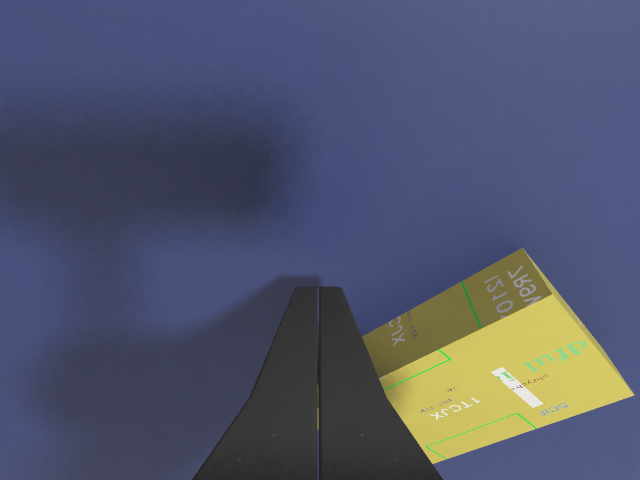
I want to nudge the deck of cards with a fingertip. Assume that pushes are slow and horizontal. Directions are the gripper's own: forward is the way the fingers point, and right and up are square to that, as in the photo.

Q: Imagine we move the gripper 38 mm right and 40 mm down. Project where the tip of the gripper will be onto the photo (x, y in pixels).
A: (425, 371)

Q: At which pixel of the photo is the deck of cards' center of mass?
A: (451, 382)

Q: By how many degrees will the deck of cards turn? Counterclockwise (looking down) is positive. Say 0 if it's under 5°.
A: 0

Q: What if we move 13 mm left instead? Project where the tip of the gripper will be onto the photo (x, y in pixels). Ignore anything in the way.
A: (273, 292)
